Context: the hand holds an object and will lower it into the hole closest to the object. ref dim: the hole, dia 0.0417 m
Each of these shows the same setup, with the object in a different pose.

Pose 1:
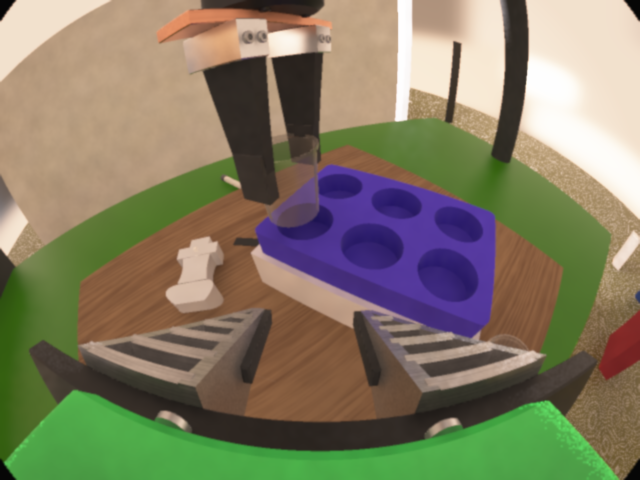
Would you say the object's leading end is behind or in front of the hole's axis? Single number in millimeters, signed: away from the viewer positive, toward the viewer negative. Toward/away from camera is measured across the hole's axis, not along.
-1
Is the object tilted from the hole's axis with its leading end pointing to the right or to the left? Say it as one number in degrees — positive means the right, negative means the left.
2
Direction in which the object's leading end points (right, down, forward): [0.09, 0.71, 0.70]
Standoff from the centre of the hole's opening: 12 mm

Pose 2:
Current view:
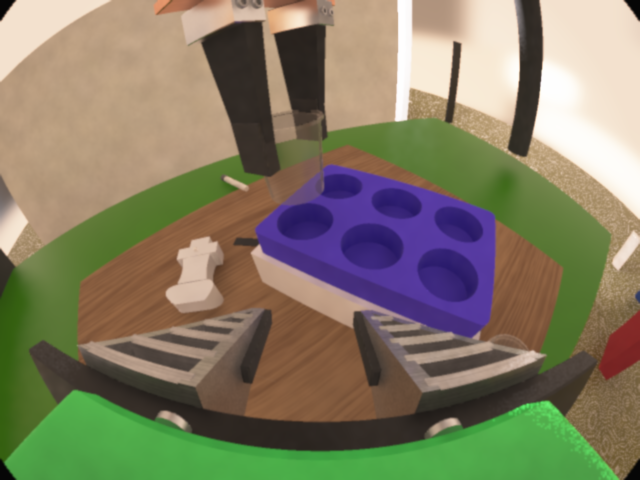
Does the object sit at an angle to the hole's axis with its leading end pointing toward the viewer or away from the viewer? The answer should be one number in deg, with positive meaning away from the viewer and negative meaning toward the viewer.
-2
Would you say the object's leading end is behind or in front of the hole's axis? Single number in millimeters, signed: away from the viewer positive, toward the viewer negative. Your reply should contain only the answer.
-1
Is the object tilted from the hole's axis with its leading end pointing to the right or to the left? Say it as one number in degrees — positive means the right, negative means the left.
2
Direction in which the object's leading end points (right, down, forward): [0.10, 0.72, 0.68]
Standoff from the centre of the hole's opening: 28 mm

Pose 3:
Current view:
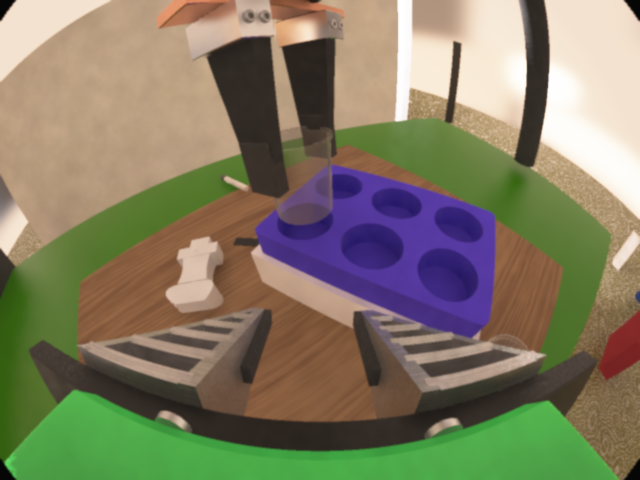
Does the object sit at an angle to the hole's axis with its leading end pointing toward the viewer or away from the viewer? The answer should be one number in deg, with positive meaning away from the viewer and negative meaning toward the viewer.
-4
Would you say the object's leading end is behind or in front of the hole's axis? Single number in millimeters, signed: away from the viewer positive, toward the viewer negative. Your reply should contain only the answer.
-11
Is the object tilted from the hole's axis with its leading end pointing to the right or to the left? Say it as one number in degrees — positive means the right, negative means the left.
2
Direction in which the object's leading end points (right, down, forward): [0.11, 0.74, 0.66]
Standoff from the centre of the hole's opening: 19 mm

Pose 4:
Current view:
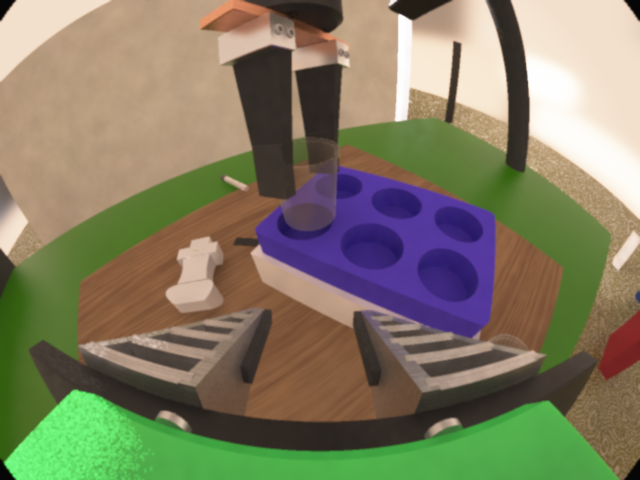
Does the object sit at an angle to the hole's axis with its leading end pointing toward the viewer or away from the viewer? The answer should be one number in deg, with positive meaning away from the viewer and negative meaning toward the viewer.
0
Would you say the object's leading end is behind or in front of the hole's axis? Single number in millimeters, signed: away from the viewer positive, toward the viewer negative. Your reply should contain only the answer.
-4
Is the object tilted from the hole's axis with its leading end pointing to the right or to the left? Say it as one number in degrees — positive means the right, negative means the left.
0
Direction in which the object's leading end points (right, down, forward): [0.06, 0.71, 0.70]
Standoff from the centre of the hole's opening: 8 mm

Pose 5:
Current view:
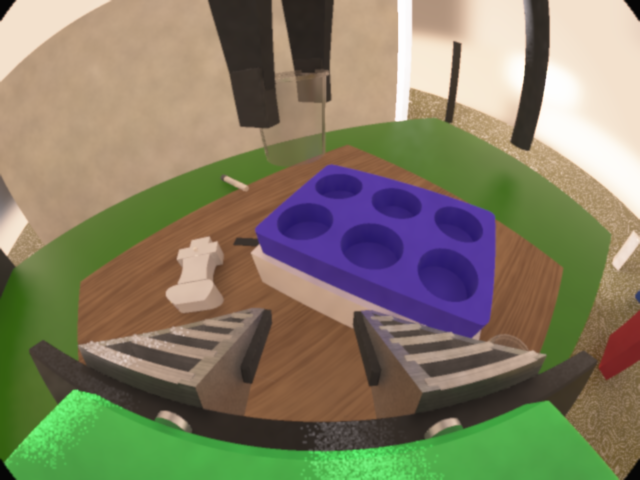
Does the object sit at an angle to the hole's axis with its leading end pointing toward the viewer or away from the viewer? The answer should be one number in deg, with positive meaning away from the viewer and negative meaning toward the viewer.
0
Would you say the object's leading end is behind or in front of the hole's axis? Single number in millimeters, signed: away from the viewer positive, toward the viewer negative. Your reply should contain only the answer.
0
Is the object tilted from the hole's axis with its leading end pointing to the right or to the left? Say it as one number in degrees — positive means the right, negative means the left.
0
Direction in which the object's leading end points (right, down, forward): [0.06, 0.71, 0.70]
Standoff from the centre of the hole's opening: 53 mm

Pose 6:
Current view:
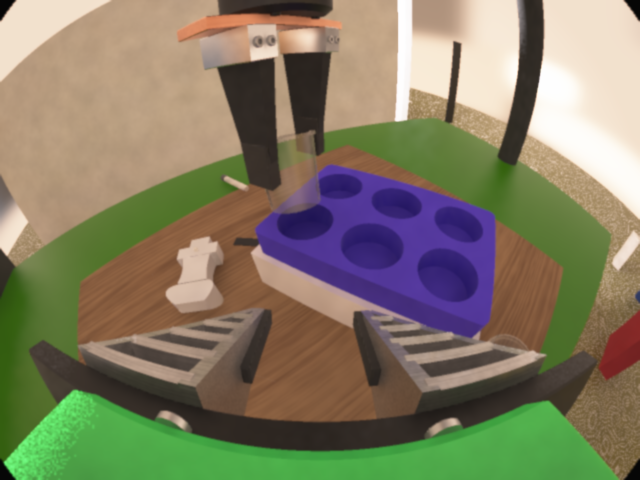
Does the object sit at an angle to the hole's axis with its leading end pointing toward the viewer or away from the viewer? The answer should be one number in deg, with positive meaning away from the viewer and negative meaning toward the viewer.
-17
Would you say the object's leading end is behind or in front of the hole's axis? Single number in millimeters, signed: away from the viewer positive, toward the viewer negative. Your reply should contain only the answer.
4
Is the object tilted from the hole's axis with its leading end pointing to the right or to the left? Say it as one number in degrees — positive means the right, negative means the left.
3
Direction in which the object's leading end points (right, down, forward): [0.16, 0.87, 0.47]
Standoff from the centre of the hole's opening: 13 mm

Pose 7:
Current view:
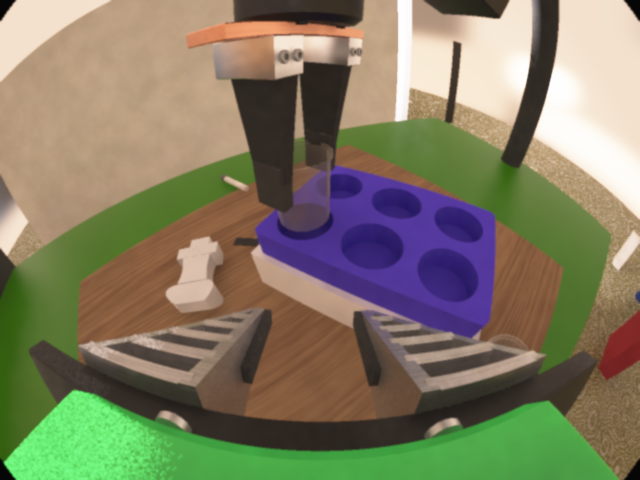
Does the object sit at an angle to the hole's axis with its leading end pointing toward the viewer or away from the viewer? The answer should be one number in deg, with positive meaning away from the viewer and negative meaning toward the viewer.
0
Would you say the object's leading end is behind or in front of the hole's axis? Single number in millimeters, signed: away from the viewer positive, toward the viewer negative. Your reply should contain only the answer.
0
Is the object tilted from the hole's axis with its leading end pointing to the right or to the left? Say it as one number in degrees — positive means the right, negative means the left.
0
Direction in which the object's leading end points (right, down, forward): [0.06, 0.71, 0.71]
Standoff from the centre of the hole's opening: 5 mm

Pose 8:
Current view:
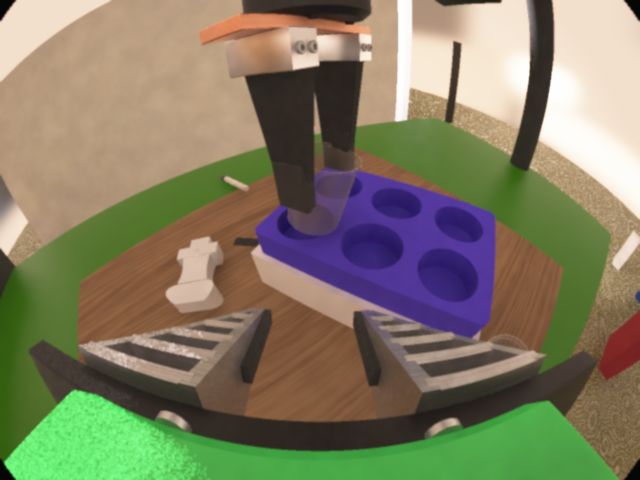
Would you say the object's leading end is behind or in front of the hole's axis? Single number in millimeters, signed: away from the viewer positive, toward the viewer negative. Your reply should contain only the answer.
-6
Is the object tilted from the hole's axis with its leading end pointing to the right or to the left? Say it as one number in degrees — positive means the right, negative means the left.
-13
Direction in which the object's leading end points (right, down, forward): [-0.17, 0.71, 0.69]
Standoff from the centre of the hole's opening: 6 mm
